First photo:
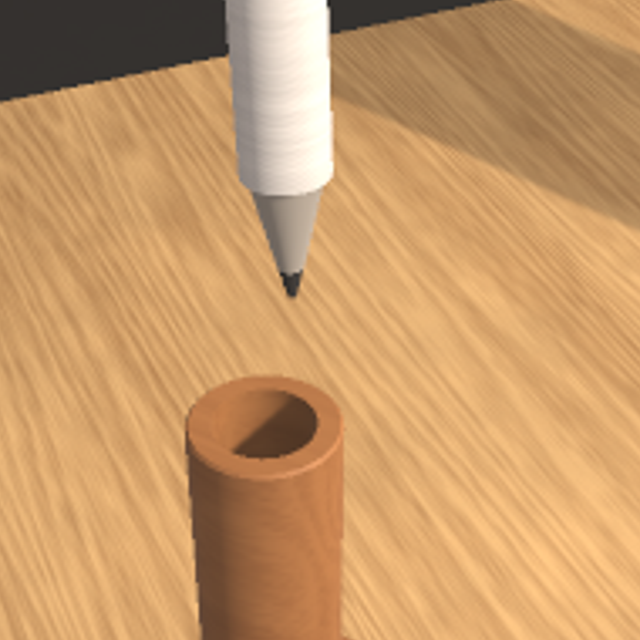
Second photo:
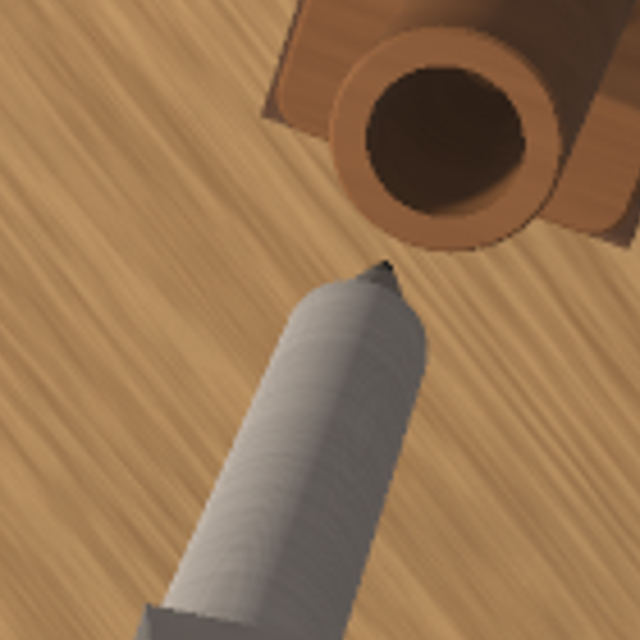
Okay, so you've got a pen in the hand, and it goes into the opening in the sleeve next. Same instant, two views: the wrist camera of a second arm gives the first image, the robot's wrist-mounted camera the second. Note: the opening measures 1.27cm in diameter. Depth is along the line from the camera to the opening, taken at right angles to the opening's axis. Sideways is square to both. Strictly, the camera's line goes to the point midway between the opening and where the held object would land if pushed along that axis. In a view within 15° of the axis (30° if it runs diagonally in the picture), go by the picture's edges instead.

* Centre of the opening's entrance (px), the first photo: (264, 423)
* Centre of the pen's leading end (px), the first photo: (292, 296)
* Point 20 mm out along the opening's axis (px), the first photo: (259, 282)
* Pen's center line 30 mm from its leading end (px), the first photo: (278, 43)
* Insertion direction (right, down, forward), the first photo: [0.01, 0.74, 0.67]
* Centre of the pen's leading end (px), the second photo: (385, 267)
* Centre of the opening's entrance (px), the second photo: (444, 142)
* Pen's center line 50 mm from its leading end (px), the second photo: (270, 575)
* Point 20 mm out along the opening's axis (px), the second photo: (400, 217)
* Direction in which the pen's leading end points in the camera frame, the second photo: [0.29, -0.34, 0.90]
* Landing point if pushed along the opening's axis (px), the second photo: (418, 210)
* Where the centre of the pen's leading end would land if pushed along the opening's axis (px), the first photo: (293, 394)
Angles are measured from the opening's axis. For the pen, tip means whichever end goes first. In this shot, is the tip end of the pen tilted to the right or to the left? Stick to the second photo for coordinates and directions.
It's tilted to the left.
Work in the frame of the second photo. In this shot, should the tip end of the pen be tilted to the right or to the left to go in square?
It should be tilted to the right.
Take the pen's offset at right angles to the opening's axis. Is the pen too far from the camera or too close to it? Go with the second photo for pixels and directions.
Too far from the camera, by 6.1 mm.
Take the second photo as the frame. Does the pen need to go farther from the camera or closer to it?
Closer to the camera, by 6.1 mm.
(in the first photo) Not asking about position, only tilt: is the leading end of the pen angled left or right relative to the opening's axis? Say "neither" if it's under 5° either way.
neither
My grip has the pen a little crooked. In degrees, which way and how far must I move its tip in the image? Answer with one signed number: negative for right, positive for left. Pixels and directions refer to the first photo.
2°
